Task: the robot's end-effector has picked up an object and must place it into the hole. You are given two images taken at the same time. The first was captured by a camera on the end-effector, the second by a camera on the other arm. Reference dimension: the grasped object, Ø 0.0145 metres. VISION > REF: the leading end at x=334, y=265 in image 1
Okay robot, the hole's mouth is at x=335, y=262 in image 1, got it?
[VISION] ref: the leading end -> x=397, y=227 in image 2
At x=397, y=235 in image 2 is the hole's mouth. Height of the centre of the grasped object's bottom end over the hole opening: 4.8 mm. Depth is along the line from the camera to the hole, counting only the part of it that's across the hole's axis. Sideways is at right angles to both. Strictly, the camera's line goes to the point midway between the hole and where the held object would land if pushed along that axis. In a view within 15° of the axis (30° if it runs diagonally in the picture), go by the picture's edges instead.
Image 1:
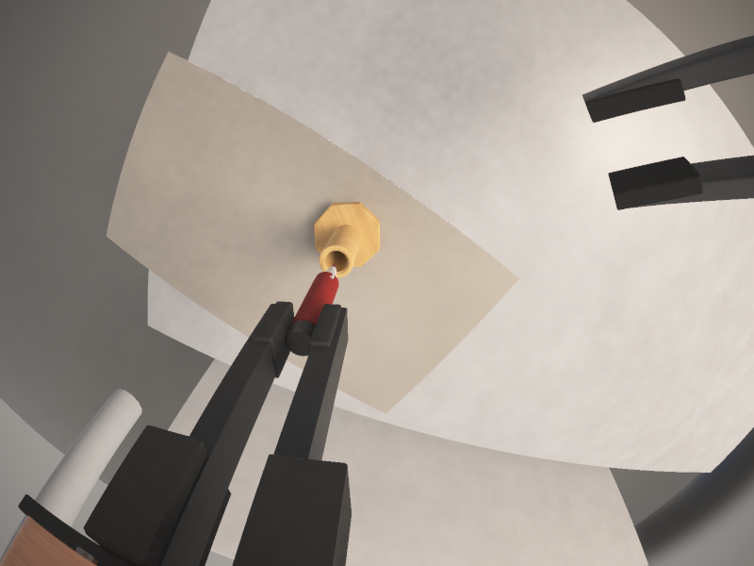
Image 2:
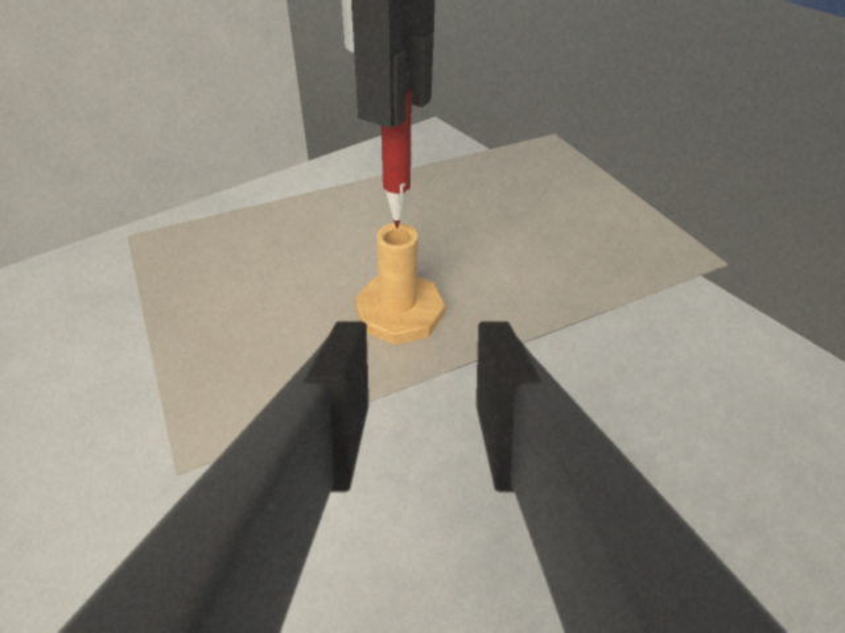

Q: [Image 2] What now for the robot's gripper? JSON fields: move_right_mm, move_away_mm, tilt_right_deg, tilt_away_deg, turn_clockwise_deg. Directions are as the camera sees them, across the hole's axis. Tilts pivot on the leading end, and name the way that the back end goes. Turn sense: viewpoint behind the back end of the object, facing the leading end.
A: {"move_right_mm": 0.1, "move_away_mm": -0.1, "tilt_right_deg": 0, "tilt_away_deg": 0, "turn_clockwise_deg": 0}
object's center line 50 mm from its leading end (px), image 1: x=318, y=302
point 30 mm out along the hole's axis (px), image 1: x=327, y=281
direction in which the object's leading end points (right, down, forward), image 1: [0.06, -0.43, 0.90]
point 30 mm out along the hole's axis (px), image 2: x=396, y=188
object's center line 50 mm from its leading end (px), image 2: x=396, y=144
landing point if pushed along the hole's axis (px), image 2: x=397, y=234
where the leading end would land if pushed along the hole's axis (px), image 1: x=335, y=262

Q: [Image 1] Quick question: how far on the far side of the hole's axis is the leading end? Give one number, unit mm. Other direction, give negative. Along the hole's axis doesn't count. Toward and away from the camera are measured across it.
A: +0.1
